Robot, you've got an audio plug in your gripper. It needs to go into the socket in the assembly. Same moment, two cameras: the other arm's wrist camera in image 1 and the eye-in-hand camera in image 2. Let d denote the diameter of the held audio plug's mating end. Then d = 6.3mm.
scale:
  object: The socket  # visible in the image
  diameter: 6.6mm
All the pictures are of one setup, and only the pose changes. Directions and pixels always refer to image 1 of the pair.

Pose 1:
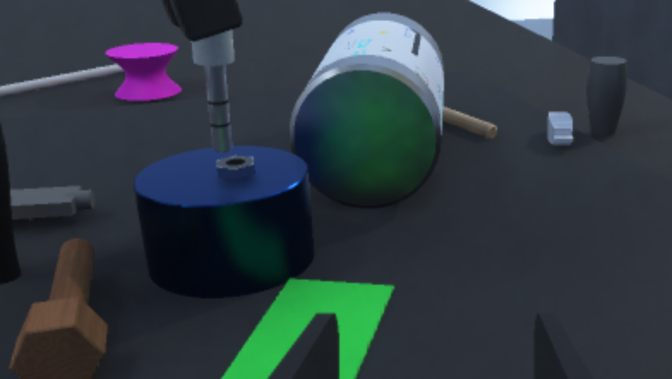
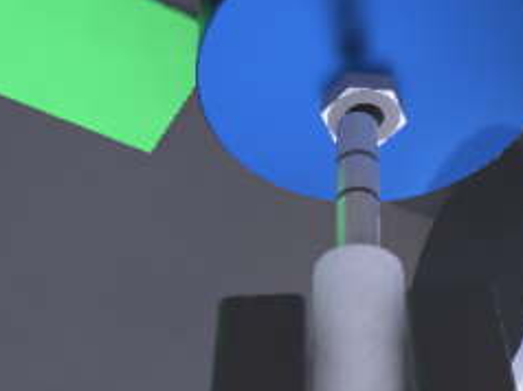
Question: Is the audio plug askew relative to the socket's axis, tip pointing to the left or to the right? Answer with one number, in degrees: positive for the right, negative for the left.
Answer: -1
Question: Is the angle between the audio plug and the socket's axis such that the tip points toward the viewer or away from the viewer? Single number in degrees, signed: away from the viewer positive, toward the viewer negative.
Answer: 2
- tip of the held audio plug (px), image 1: [222, 150]

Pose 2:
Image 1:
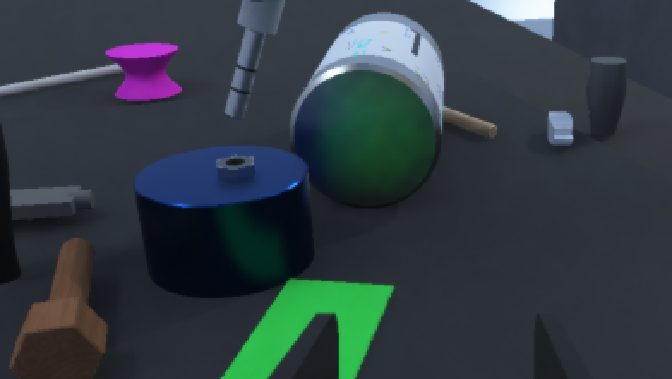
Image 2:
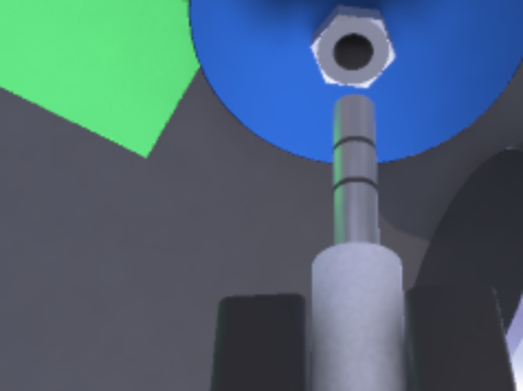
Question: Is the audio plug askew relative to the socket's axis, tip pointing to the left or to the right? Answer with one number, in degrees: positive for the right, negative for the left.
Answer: -20
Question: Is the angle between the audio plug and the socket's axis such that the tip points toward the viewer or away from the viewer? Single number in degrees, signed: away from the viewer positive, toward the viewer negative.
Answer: -2
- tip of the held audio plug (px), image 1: [233, 117]

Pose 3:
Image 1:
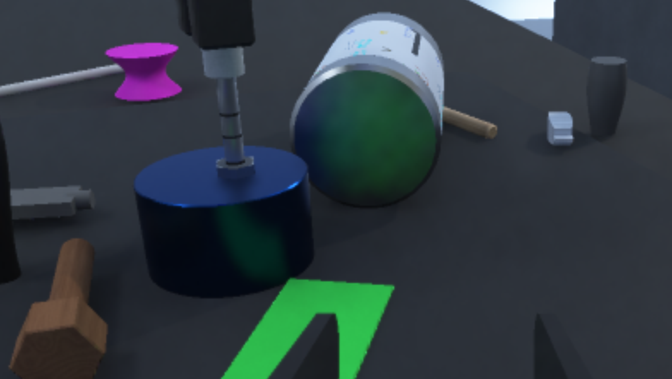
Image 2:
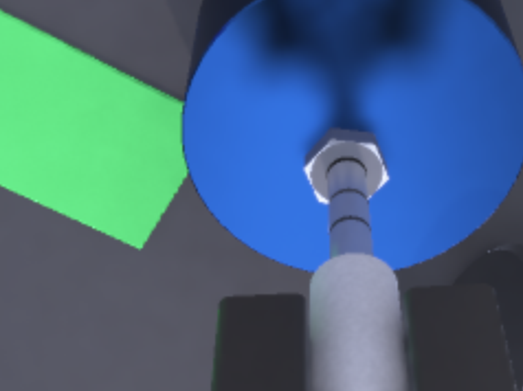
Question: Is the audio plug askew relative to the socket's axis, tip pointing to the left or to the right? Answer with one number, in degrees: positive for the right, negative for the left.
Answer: 0
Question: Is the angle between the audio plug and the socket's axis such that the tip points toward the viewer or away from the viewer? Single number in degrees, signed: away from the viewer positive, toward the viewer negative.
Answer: 0
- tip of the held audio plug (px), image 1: [235, 161]

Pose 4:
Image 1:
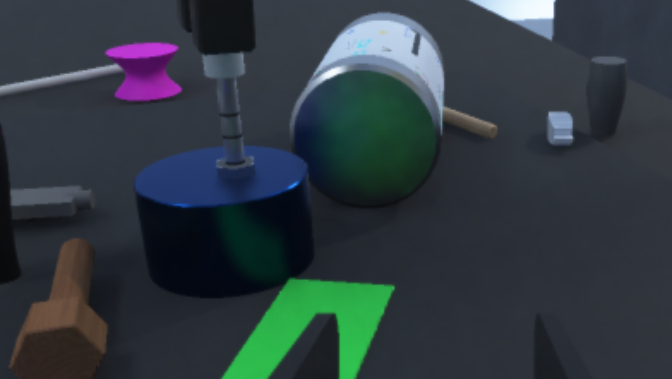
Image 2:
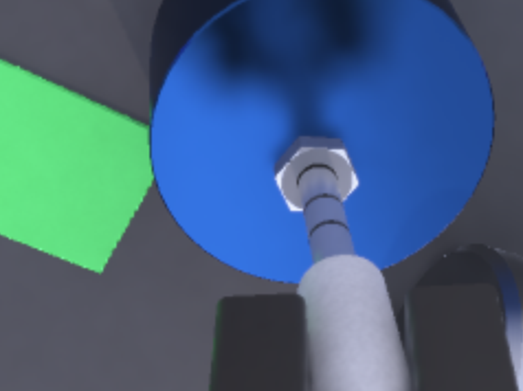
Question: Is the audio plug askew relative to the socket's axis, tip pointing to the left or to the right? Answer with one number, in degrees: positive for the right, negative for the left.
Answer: 0
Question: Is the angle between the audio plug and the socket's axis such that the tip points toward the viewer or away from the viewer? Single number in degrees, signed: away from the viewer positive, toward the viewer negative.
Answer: 0
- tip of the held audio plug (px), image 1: [235, 161]

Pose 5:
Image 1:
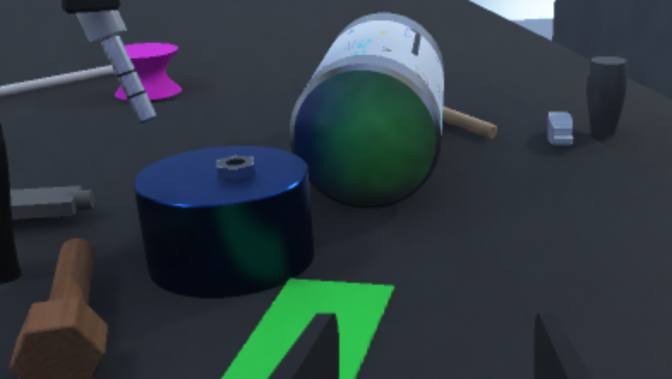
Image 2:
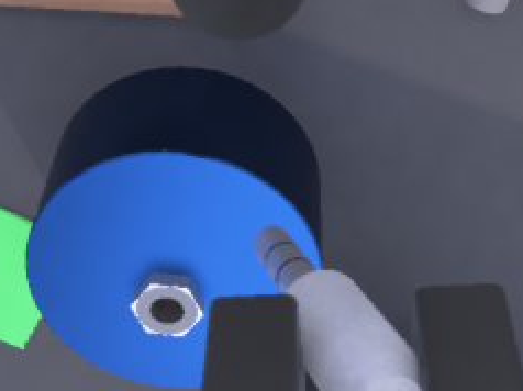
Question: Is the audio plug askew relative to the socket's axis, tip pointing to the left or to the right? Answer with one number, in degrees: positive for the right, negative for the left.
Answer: 17
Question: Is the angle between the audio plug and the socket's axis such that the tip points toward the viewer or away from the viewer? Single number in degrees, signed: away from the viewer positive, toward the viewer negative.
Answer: -15
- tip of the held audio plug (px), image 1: [148, 121]

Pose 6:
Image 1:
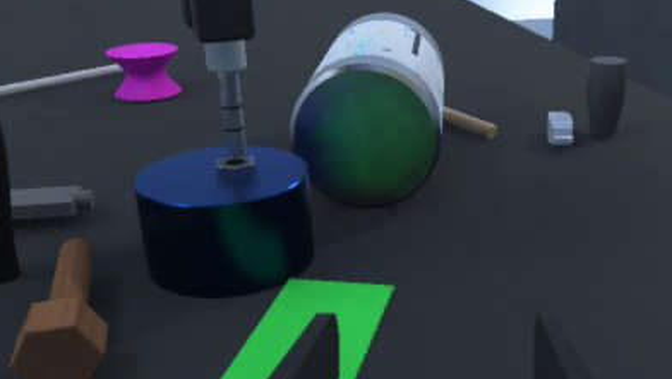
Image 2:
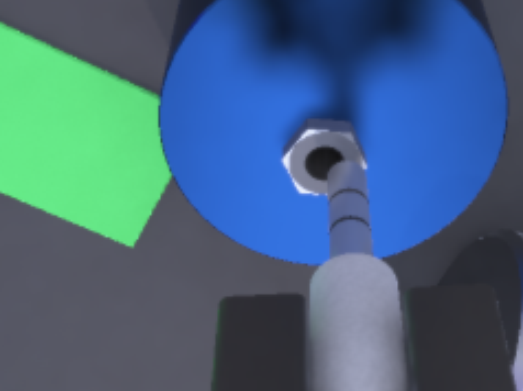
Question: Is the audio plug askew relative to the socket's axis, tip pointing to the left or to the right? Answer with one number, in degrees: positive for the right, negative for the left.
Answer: 0
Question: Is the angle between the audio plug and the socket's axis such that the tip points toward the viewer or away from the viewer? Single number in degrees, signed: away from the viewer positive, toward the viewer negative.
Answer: 0
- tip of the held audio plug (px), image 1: [237, 154]
